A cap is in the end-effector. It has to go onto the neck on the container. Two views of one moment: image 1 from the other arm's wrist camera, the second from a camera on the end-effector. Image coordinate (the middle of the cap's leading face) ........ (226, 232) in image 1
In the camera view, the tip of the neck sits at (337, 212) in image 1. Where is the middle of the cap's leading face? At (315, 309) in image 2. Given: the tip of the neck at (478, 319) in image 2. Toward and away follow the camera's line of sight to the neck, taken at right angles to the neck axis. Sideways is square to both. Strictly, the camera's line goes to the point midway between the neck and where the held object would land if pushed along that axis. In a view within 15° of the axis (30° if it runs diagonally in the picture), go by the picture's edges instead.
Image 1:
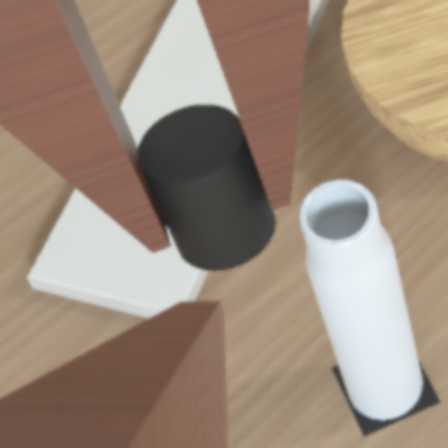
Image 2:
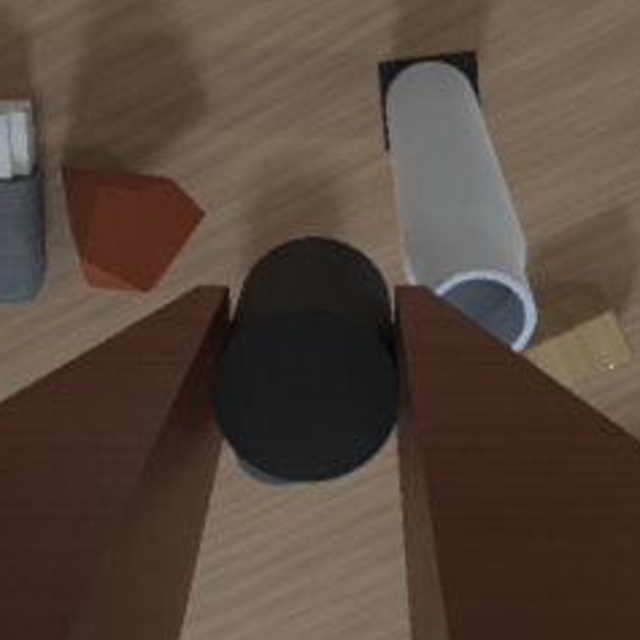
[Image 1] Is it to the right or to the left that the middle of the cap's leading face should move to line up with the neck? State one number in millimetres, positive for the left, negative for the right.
-23.9
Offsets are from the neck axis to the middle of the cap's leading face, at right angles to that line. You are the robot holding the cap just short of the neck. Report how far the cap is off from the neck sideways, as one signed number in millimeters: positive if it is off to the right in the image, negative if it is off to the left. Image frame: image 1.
-23.9 mm
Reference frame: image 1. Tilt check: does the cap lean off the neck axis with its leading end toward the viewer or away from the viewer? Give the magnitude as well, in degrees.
Toward, 11 deg
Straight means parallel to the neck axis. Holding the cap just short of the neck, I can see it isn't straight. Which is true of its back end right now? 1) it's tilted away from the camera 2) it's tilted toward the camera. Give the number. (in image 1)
1
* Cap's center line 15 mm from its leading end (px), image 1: (207, 185)
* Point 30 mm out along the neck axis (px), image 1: (316, 135)
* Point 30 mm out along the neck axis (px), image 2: (509, 456)
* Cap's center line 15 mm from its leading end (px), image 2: (310, 351)
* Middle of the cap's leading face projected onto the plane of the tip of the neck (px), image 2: (315, 301)
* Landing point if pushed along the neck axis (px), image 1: (228, 237)
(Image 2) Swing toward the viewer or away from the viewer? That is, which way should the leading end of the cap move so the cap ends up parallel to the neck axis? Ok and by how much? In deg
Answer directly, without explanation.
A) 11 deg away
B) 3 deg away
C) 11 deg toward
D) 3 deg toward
C
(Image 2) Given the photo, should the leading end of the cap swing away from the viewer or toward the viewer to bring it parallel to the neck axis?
Toward
